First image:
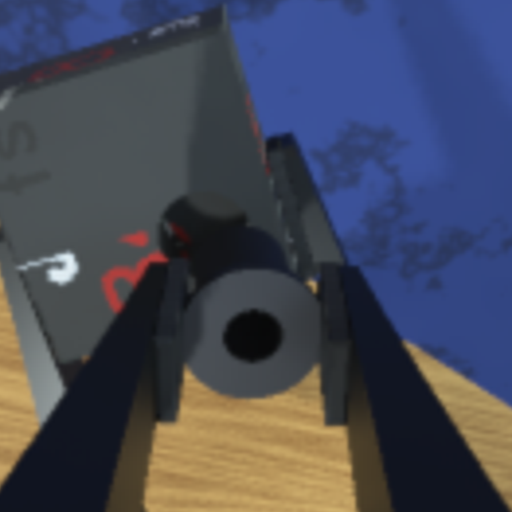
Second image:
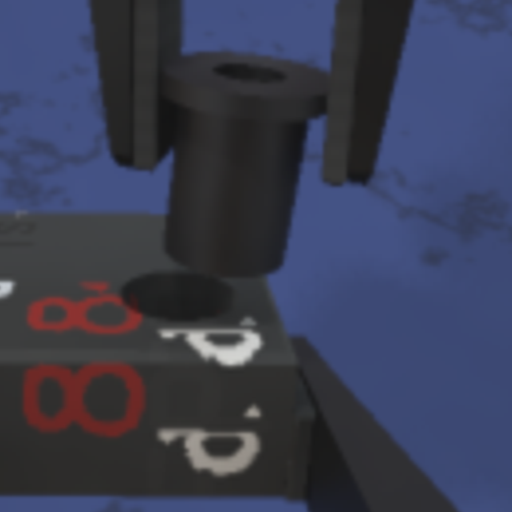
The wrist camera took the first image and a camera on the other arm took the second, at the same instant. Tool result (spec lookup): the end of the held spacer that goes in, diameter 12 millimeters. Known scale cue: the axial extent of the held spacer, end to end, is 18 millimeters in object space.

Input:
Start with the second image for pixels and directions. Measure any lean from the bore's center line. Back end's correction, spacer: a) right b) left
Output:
b
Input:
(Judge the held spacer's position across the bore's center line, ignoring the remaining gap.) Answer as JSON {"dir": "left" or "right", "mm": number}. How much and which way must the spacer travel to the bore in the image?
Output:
{"dir": "left", "mm": 4}
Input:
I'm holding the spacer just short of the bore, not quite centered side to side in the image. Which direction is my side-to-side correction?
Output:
Leftward.
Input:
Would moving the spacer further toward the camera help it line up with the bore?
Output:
No
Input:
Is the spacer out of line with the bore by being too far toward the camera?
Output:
Yes
